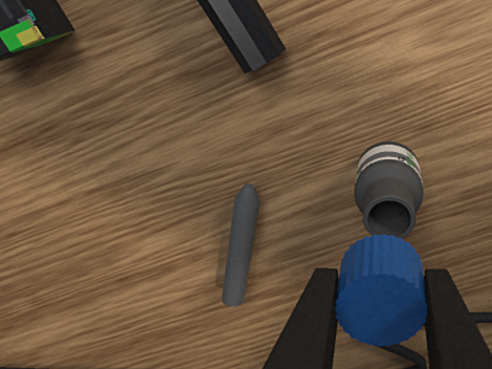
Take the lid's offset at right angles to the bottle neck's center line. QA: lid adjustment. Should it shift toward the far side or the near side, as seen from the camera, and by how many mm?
Near side, 3.1 mm

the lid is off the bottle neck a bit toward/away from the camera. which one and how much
away, 3.1 mm

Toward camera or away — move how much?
3.1 mm toward the camera.

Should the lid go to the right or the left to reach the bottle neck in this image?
The right
